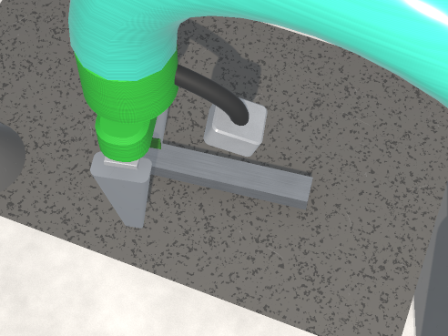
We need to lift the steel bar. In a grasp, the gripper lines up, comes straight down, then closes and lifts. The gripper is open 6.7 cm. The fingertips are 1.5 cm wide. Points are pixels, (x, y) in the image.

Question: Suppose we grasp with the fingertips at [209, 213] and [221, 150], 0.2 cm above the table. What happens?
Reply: It's held firmly, and lifts cleanly.
